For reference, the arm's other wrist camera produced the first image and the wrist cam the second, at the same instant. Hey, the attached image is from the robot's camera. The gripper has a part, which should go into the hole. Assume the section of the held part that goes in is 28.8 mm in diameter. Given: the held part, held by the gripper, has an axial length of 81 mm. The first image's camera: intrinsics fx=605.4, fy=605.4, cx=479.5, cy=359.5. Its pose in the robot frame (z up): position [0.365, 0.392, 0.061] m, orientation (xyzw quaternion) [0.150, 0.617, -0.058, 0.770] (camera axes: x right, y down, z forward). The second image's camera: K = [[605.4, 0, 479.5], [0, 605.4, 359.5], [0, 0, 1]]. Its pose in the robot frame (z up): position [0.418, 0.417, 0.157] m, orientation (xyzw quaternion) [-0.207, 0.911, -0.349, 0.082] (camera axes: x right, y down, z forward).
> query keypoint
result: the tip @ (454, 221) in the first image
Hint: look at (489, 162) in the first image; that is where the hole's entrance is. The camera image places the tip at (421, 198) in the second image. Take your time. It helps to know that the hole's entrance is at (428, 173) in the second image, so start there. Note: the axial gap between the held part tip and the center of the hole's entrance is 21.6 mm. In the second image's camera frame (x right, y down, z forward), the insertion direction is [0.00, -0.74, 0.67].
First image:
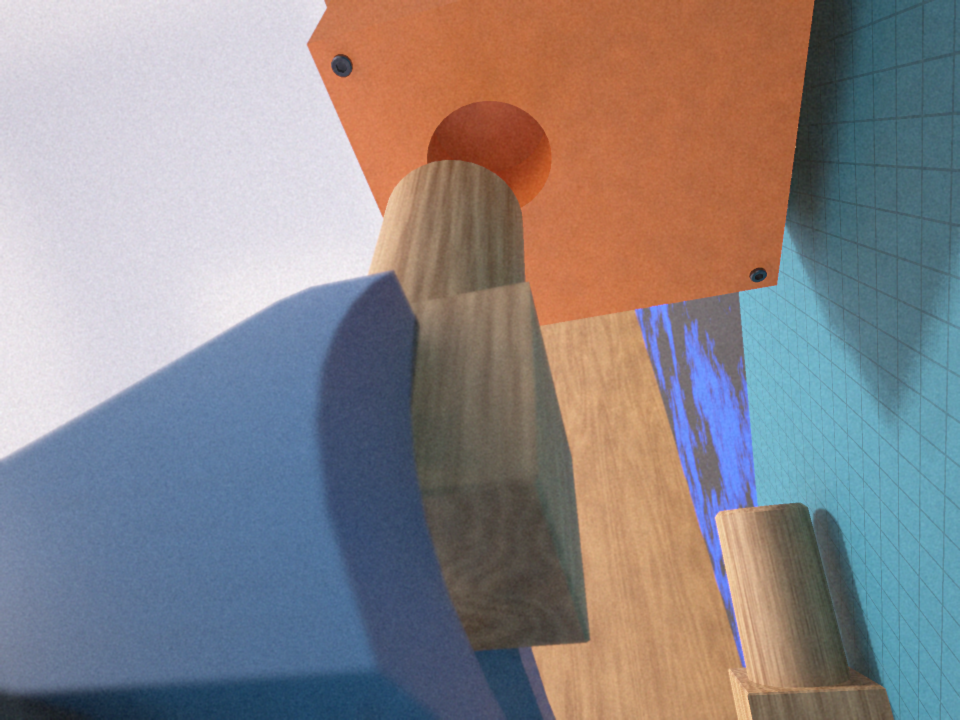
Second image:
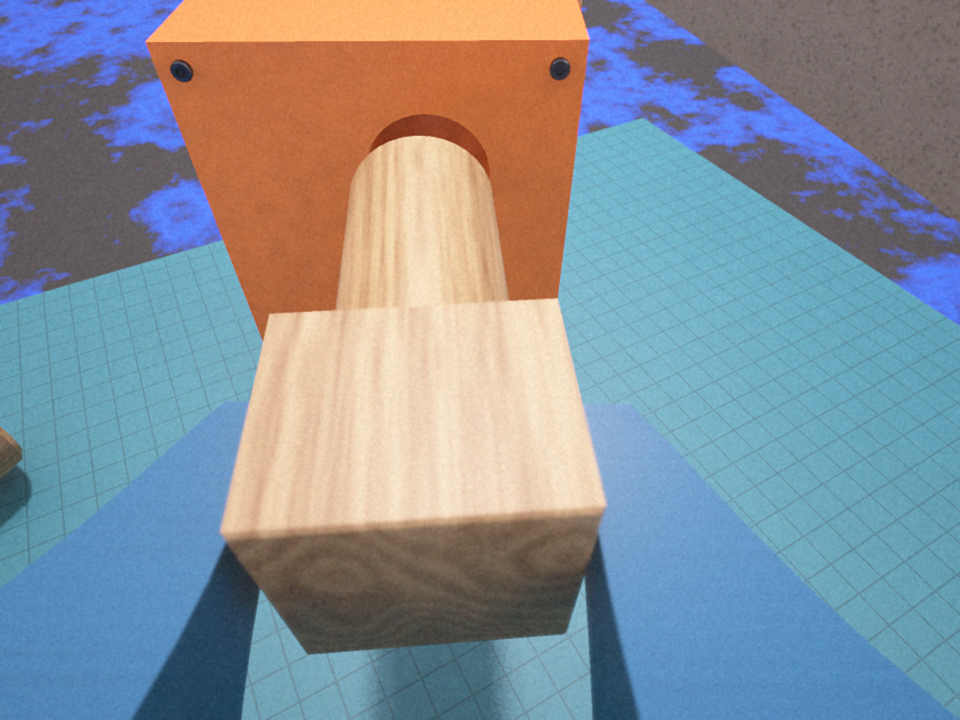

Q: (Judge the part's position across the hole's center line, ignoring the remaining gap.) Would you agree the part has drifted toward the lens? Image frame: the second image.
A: Yes
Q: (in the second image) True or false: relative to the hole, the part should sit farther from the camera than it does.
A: True
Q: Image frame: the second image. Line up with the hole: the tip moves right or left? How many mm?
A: right, 0.9 mm
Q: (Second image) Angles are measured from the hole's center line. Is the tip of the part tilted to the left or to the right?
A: The tip is tilted to the left.
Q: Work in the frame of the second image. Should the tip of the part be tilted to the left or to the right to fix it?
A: The tip should be tilted to the right.
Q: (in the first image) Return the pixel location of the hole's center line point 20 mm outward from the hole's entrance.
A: (488, 211)
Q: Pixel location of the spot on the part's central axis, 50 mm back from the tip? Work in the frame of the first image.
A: (434, 392)
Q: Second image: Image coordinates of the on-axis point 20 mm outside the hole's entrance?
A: (423, 223)
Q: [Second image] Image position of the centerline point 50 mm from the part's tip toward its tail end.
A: (425, 387)
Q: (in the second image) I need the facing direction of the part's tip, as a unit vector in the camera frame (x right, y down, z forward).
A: [-0.07, -0.74, 0.66]
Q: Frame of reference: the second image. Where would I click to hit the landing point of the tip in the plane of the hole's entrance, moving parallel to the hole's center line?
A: (427, 144)
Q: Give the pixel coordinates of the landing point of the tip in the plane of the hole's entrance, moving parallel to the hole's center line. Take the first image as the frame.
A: (458, 168)
